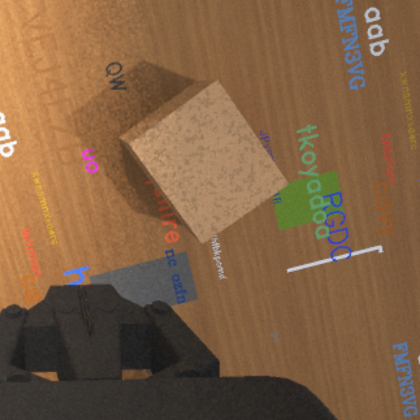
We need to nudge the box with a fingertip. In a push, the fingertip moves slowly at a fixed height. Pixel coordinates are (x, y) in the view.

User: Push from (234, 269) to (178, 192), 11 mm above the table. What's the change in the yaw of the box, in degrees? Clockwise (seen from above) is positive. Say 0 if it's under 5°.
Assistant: 36
